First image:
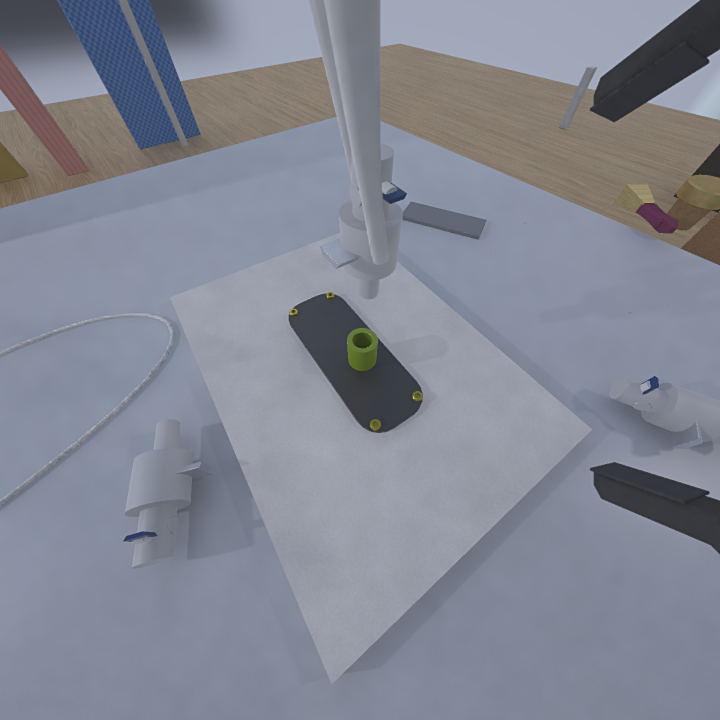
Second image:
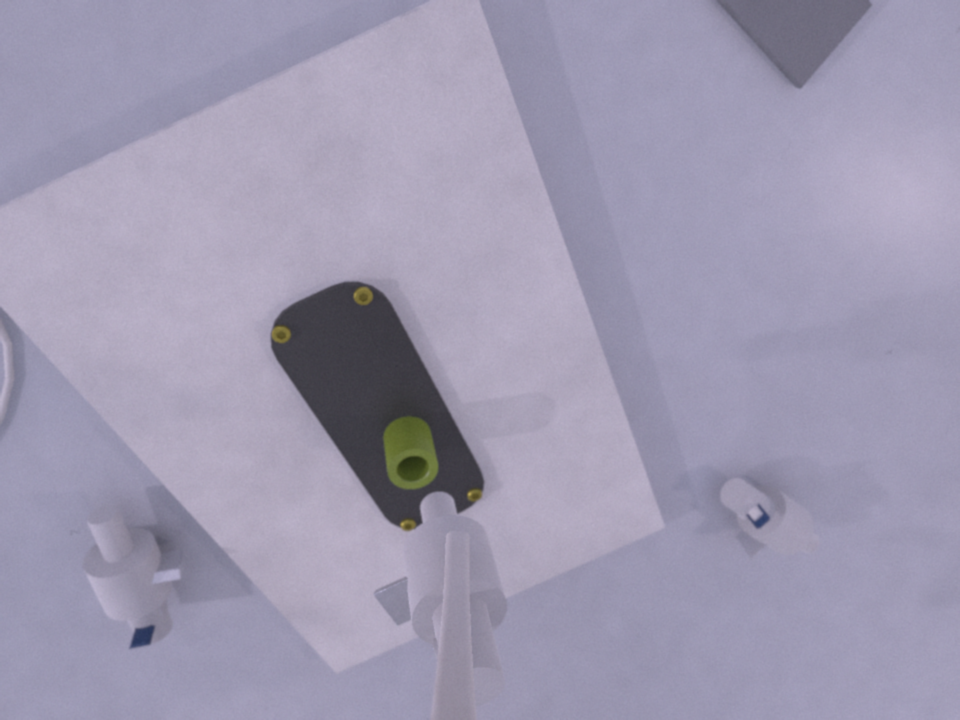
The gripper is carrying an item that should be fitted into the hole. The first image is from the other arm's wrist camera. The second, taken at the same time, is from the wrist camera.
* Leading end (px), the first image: (368, 292)
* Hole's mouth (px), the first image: (362, 339)
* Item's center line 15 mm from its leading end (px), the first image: (369, 263)
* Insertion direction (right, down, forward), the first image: [-0.01, 0.57, 0.82]
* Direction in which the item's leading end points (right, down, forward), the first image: [-0.01, 0.57, 0.82]
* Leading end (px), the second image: (437, 504)
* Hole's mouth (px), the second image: (413, 469)
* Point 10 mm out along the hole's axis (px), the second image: (417, 491)
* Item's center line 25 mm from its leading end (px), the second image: (452, 578)
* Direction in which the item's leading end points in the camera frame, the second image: [-0.19, -0.49, 0.85]
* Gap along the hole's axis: 24 mm
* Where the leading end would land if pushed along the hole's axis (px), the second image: (425, 449)
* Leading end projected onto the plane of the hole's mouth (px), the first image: (367, 327)
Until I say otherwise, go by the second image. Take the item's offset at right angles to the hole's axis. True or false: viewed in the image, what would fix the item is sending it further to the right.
False
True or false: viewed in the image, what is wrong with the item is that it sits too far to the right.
True
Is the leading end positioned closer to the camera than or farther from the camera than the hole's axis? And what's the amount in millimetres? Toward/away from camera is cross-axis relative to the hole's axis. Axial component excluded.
6 mm closer
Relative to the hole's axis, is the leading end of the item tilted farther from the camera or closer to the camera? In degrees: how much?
0.0°
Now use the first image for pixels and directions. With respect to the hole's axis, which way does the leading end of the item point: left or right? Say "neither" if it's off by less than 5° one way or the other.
neither
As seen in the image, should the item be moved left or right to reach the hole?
Left
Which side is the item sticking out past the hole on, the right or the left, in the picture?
right
